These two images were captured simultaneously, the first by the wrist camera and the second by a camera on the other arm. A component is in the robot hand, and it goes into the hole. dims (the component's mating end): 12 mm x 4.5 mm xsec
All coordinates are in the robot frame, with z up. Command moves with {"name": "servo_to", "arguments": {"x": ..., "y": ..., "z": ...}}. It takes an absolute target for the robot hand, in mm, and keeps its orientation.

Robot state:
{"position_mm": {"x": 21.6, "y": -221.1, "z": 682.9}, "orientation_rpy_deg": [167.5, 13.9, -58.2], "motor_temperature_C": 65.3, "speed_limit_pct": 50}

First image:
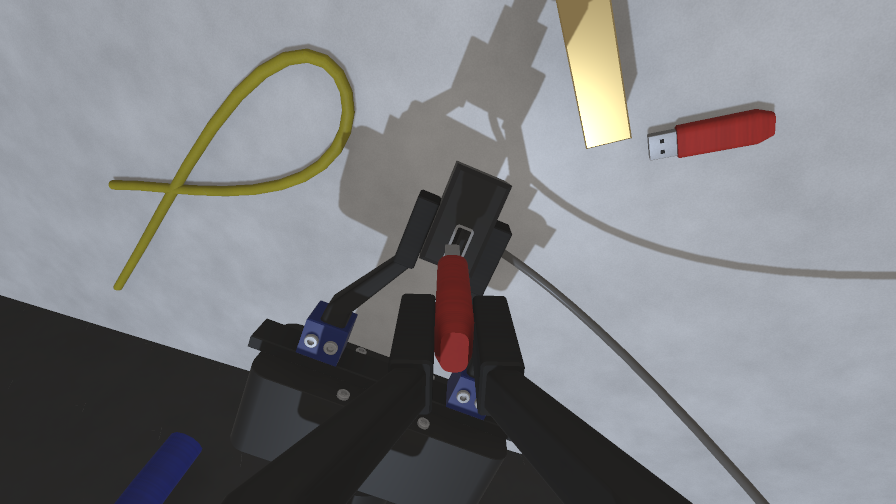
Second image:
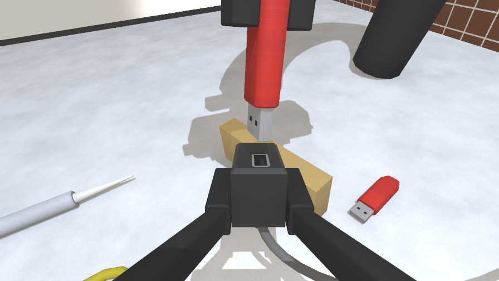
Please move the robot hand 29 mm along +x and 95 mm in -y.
{"name": "servo_to", "arguments": {"x": 50.6, "y": -316.1, "z": 682.9}}
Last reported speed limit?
50%
